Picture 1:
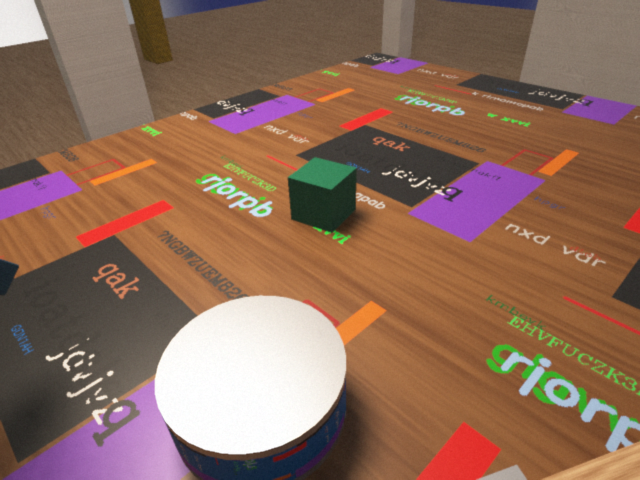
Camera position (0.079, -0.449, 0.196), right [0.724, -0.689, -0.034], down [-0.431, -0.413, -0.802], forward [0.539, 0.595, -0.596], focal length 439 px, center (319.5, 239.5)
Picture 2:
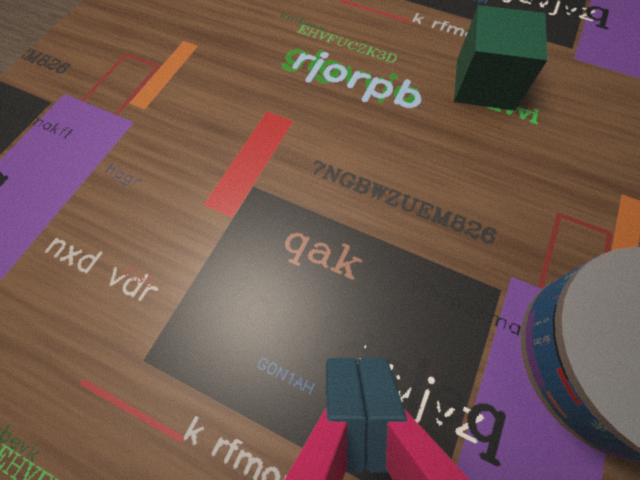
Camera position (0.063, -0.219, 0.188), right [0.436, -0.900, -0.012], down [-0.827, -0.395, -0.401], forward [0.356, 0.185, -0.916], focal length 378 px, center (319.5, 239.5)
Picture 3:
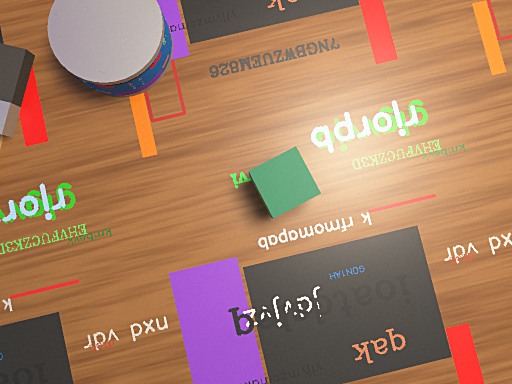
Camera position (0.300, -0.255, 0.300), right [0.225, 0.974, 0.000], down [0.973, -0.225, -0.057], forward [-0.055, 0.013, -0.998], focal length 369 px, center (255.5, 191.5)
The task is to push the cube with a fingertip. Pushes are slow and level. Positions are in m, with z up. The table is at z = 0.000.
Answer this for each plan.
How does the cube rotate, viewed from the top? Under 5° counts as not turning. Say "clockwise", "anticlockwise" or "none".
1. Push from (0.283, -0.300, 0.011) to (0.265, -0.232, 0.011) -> clockwise
